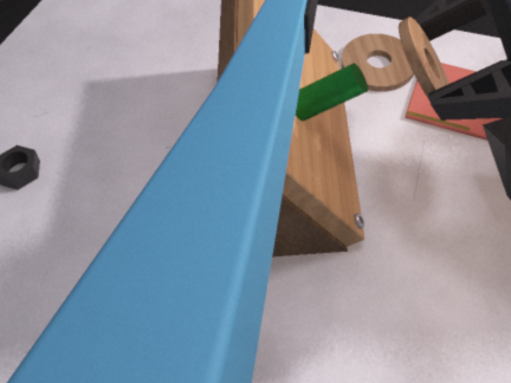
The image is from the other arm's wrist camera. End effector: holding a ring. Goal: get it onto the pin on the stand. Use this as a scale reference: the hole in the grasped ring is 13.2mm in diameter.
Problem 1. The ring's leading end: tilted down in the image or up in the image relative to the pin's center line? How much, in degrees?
0.0°
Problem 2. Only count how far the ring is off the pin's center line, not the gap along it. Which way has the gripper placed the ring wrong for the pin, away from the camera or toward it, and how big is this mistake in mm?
Away from the camera, 5.4 mm.
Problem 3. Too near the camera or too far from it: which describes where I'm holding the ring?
Too far from it.
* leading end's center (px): [422, 67]
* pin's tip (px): [360, 77]
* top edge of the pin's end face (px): [353, 62]
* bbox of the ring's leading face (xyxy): [397, 22, 445, 115]
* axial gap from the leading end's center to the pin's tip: 22.6 mm
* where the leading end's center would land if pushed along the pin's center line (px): [371, 91]
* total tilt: 0.0°
